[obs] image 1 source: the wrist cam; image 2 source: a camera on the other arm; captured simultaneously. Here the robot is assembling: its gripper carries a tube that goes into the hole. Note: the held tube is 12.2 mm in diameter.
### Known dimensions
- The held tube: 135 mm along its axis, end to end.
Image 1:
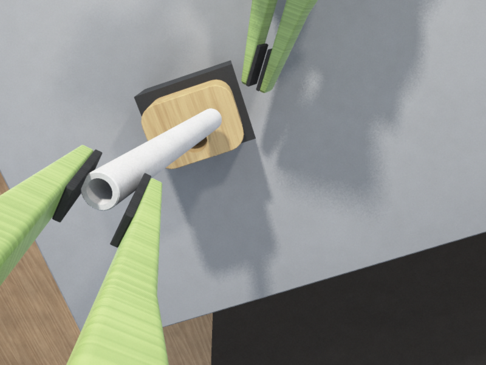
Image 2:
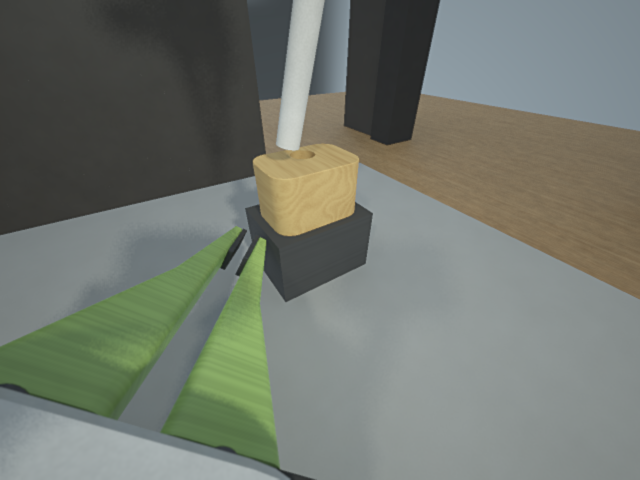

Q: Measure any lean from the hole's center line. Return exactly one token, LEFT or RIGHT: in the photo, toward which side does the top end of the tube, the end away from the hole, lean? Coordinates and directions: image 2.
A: RIGHT

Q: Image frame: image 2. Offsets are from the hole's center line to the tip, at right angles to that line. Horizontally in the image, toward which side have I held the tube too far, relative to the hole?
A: The left.

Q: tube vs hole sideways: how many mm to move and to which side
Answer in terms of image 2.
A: 8.0 mm, right

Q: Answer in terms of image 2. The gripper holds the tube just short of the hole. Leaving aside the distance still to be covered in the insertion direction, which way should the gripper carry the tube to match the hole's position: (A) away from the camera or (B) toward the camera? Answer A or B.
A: A

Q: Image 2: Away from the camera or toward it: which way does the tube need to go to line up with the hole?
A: away
